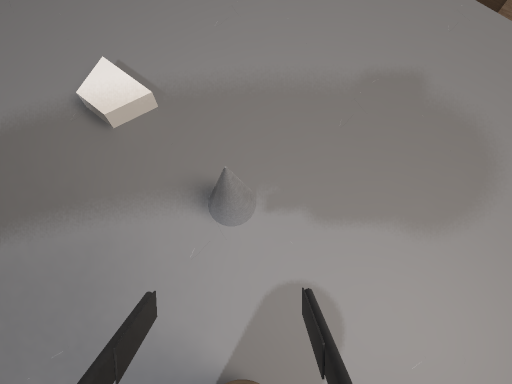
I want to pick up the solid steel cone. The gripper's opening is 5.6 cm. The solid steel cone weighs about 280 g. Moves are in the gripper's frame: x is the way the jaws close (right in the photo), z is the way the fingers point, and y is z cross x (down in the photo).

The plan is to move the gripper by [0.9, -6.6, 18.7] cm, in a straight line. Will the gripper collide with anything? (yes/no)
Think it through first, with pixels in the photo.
Path of the gripper's tip: [229, 302] to [251, 143]
Height above the table: 14.4 cm to 1.5 cm
Nothing is in the way.
Answer: no
